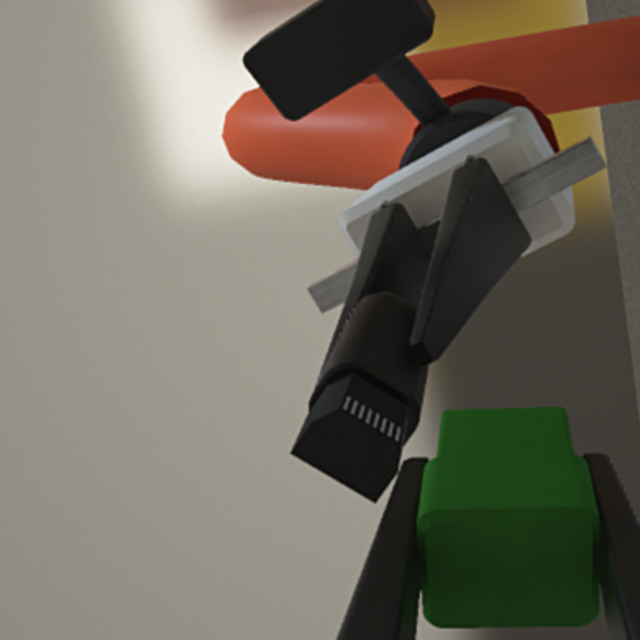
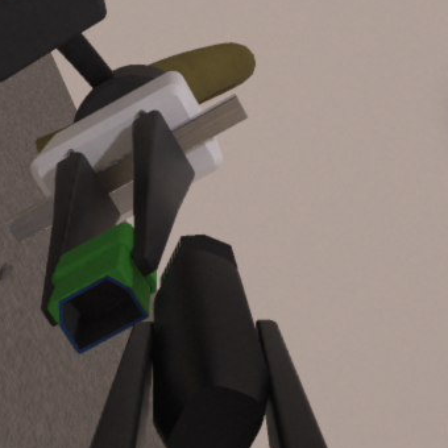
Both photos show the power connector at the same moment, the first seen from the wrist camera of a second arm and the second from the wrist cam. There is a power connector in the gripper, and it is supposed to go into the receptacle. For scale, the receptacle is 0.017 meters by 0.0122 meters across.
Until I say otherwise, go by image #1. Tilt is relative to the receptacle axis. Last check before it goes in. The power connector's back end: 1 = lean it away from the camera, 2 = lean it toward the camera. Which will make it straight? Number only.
2
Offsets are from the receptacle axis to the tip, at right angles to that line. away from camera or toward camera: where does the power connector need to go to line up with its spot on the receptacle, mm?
toward camera, 5.0 mm
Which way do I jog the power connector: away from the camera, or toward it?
toward
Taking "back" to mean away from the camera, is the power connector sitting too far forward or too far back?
too far back
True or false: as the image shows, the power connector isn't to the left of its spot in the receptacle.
False
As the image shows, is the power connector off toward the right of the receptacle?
No
